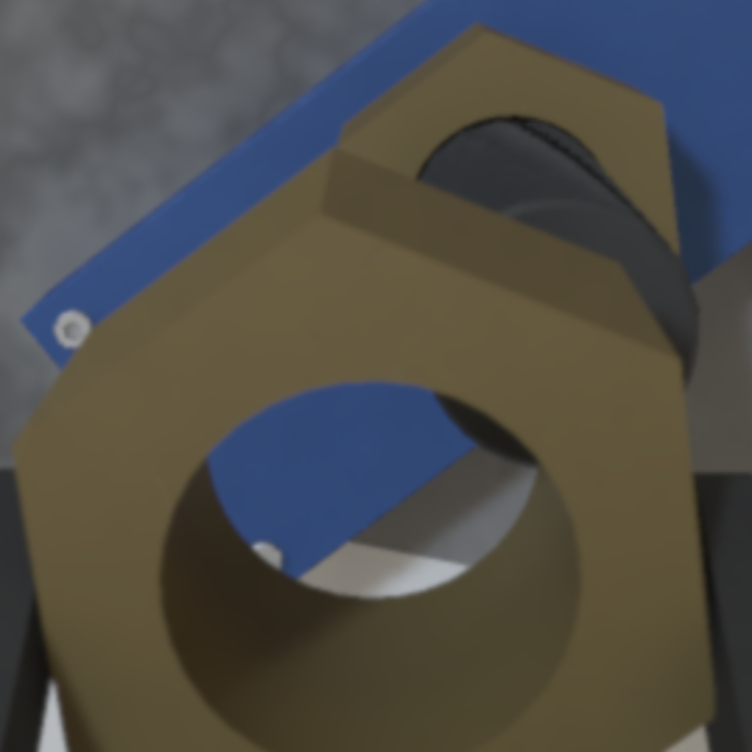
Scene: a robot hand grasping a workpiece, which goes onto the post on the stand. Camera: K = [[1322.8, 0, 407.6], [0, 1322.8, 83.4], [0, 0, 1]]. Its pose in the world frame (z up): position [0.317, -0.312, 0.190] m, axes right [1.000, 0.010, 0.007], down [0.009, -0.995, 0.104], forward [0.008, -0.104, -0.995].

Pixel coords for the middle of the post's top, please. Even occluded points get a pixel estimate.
(560, 337)
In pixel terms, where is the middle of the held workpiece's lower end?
(374, 440)
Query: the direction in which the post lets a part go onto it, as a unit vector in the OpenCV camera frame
[-0.01, -0.10, 0.99]
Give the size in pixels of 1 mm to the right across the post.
12.2
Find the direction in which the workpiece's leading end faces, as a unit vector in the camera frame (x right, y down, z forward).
[-0.02, -0.14, 0.99]
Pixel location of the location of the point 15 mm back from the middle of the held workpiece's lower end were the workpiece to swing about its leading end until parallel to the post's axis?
(369, 530)
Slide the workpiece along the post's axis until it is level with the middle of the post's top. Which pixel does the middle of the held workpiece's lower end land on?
(376, 388)
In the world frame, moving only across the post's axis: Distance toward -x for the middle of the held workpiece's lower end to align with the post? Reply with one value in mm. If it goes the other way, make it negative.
-15
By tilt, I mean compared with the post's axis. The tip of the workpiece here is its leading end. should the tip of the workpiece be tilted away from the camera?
yes
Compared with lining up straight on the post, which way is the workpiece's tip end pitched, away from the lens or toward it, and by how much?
Toward the lens, 2°
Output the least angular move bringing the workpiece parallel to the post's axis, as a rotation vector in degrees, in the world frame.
[-2, -1, 0]
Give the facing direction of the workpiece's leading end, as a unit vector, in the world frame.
[-0.01, 0.04, -1.00]
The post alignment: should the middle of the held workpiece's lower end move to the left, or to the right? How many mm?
16 mm right
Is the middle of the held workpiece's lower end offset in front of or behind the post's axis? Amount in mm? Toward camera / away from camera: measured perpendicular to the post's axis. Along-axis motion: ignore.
2 mm behind
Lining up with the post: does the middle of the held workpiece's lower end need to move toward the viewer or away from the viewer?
Toward
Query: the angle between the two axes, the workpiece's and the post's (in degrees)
2
